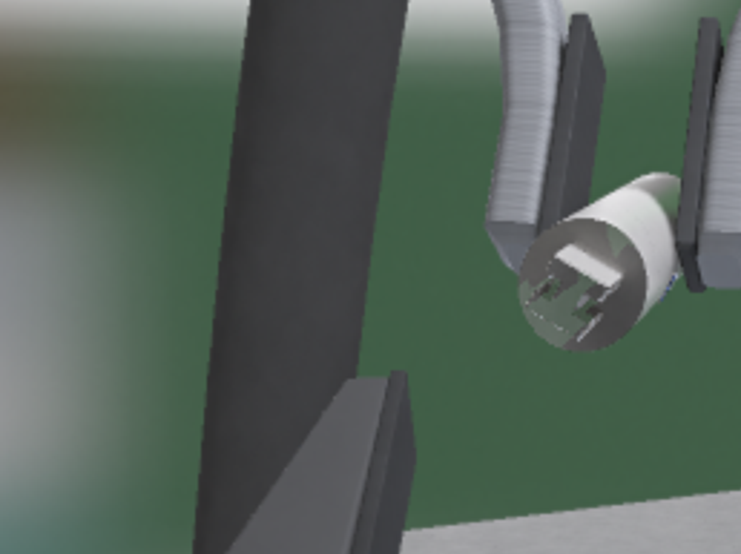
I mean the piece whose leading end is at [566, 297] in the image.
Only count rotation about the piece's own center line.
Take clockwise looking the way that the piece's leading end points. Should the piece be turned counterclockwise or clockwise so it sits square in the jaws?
clockwise
